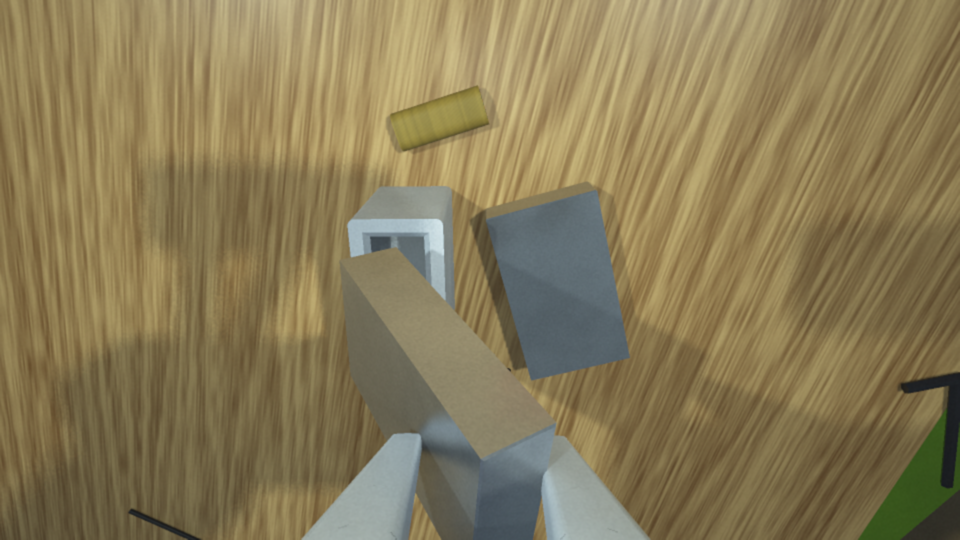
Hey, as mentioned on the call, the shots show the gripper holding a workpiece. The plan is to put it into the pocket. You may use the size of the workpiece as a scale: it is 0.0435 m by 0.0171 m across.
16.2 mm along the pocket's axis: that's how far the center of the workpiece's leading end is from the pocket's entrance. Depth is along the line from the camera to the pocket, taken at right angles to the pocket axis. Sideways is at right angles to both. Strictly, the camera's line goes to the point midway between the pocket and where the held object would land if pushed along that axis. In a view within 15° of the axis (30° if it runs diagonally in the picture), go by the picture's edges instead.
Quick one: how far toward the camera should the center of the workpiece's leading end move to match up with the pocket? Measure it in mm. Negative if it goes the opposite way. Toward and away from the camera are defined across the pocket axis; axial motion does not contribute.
0
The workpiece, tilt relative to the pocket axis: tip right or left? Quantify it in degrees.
left, 34°
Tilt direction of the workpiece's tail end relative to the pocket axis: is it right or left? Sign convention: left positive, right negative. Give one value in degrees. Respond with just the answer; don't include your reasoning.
-34
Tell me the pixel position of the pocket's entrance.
(400, 300)
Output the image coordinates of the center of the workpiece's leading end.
(371, 313)
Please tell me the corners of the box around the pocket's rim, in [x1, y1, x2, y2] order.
[368, 238, 429, 356]
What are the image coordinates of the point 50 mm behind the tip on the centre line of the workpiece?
(449, 425)
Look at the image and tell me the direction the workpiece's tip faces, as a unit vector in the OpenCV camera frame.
[-0.52, -0.48, 0.71]
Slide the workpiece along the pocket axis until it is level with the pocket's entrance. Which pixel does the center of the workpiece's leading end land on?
(381, 292)
